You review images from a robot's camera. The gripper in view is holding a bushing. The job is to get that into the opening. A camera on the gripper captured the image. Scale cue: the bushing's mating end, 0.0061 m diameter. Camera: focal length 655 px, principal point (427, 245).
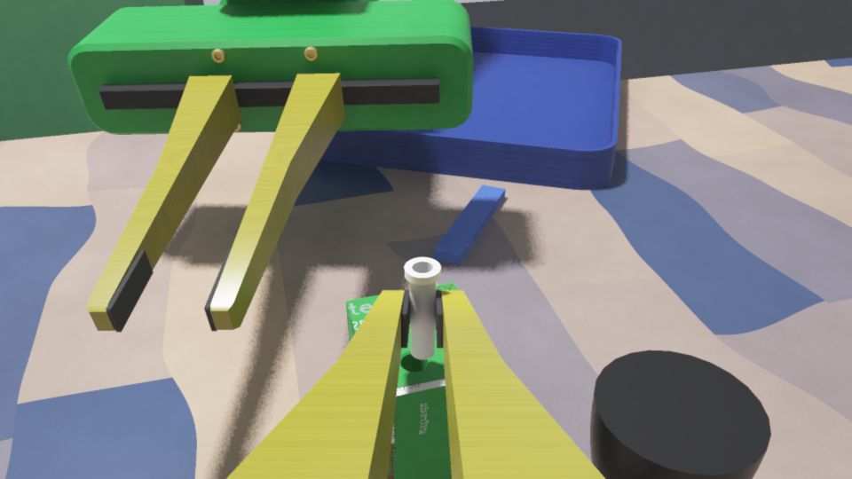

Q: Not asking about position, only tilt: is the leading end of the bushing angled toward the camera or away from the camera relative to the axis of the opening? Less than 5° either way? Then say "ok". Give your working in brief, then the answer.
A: If it were straight, the bushing would be seen about 49° from end-on
It's seen about 49° from end-on
Its top leans 49 - 49 = 0°
=> ok

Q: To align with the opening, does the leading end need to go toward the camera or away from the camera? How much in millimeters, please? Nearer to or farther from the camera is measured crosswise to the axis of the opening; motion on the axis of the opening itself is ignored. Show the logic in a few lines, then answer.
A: Leading end at (422, 351), opening at (414, 360)
Gap along the axis ≈ 5.2 mm
Pushed straight in, it lands at (423, 367)
Its miss has a component of 6.5 px toward the camera
Scale that way ≈ 2.73 px/mm
Offset = 6.5 / 2.73 = 2.4 mm
=> 2.4 mm away
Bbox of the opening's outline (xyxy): [400, 351, 428, 370]
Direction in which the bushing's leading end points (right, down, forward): [0.00, 0.85, 0.53]
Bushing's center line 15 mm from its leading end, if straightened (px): (422, 302)
